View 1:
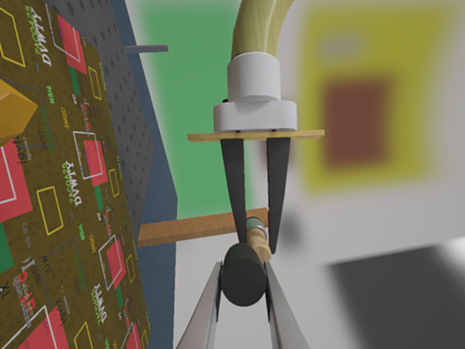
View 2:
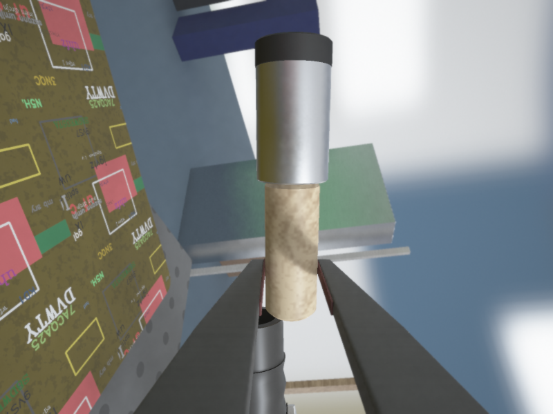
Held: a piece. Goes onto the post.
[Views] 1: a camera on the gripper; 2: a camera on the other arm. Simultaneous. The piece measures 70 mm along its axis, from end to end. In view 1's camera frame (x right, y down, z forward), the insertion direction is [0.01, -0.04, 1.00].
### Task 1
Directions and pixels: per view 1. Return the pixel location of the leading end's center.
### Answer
(241, 258)
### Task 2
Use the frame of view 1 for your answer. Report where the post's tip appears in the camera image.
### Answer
(259, 256)
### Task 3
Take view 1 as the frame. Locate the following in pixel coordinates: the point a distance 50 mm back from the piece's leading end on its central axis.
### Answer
(242, 273)
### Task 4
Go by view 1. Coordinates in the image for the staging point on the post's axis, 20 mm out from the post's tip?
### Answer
(262, 265)
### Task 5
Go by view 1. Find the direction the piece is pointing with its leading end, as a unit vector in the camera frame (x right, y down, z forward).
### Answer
[-0.01, 0.15, 0.99]
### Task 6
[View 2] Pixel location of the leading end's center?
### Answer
(250, 316)
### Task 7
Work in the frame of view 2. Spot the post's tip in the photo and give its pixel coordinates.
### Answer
(290, 310)
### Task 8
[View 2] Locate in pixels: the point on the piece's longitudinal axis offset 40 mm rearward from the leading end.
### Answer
(252, 406)
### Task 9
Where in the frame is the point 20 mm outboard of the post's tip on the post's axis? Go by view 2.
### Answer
(290, 351)
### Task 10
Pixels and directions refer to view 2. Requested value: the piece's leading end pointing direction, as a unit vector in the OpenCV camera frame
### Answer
[-0.02, -1.00, -0.02]
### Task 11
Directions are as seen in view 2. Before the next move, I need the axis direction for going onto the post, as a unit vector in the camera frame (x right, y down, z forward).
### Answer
[0.00, -0.98, -0.21]
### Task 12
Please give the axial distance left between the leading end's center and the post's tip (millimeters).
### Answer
3.3 mm
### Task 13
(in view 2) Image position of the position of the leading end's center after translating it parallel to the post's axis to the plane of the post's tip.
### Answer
(250, 309)
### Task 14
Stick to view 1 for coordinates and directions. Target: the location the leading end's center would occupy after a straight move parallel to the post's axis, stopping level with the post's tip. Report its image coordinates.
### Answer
(241, 257)
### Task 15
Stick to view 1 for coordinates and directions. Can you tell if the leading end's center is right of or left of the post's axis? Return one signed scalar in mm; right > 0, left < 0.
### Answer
-17.4
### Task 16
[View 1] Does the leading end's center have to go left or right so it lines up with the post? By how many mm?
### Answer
right, 17.4 mm
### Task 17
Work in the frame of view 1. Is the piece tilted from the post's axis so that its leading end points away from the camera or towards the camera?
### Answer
away
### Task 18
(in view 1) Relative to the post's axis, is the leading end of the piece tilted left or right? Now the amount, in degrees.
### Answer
left, 2°
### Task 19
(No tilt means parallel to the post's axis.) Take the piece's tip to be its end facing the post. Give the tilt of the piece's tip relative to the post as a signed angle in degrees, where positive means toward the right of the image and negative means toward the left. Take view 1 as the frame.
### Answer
-2°
